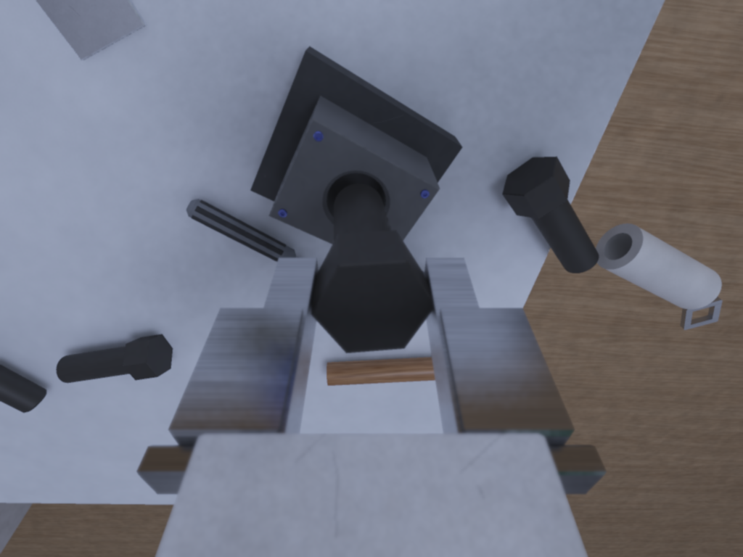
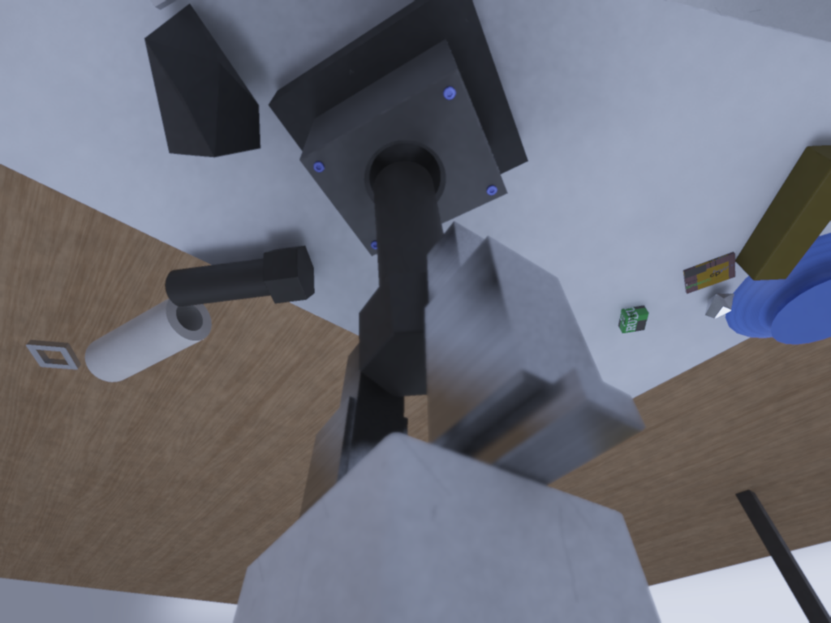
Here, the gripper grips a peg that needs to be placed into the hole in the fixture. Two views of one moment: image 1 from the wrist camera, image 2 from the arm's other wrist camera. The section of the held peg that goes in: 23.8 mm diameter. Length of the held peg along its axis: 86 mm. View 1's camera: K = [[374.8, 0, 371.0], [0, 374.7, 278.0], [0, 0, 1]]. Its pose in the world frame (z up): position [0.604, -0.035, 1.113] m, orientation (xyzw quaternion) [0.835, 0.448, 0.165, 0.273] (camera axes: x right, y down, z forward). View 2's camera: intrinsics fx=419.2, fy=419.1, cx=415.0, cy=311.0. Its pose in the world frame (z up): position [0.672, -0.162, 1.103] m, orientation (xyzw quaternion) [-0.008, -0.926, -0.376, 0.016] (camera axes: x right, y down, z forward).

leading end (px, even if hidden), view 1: (358, 206)
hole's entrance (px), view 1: (356, 203)
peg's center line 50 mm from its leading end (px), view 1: (365, 253)
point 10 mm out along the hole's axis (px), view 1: (356, 212)
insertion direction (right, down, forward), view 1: [-0.03, -0.60, 0.80]
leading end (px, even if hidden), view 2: (403, 185)
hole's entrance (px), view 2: (405, 180)
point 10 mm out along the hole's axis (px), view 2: (405, 193)
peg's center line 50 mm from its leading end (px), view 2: (414, 273)
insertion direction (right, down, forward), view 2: [-0.04, -0.70, 0.72]
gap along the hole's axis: 2.7 mm
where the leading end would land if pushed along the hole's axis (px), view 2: (403, 182)
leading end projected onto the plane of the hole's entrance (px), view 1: (358, 204)
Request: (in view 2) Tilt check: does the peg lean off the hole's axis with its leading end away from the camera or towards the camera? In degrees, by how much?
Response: towards, 6°
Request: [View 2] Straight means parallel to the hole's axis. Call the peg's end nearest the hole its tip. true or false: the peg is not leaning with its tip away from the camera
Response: true
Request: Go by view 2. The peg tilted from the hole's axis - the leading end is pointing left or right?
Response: left
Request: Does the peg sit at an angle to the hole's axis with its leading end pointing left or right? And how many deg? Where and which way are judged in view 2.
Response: left, 3°
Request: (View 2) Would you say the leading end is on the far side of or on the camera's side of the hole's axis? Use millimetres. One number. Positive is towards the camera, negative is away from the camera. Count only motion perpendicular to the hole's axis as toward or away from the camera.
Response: -0.6
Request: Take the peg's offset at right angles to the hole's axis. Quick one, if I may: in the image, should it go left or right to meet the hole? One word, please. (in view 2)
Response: right
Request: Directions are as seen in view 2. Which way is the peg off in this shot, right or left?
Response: It's off to the left.
